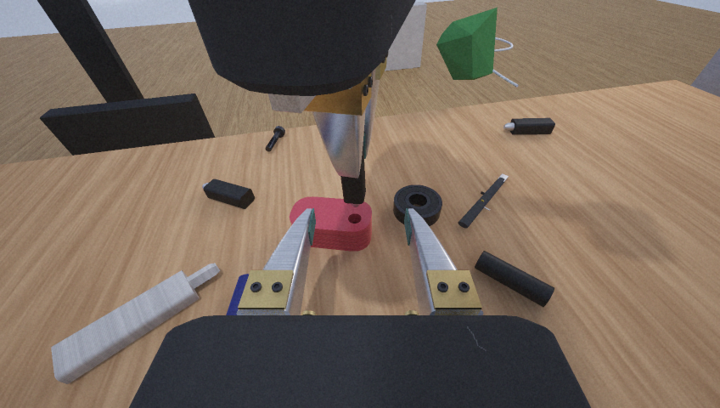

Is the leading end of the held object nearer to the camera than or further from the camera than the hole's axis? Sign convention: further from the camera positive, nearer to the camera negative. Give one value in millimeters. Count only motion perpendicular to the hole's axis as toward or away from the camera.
3.5
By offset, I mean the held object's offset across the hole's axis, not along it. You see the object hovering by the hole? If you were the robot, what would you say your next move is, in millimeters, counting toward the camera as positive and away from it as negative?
+3.5 mm
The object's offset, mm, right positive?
1.3 mm
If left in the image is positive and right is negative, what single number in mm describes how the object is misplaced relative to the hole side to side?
-1.3 mm
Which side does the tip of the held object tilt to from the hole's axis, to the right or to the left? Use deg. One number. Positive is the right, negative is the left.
0.9
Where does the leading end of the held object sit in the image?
(355, 205)
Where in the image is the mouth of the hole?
(354, 218)
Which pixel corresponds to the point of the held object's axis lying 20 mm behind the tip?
(353, 181)
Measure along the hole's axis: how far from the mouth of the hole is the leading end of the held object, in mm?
9.0 mm
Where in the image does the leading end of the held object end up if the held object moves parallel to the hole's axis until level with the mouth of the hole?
(356, 214)
